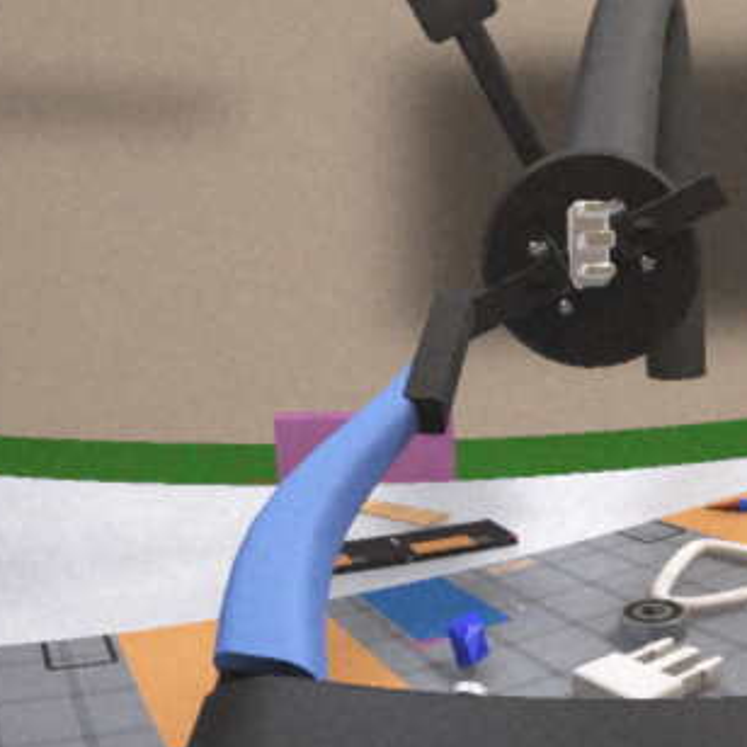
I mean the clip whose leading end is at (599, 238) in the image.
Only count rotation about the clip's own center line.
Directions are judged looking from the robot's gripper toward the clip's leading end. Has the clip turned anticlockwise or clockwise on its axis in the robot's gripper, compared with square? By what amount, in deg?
anticlockwise, 26°

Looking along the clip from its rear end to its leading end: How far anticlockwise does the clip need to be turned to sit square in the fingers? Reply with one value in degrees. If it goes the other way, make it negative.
-26

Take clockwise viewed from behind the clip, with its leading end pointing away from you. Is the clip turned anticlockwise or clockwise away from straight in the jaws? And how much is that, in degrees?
anticlockwise, 26°

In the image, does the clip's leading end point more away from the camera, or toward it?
toward
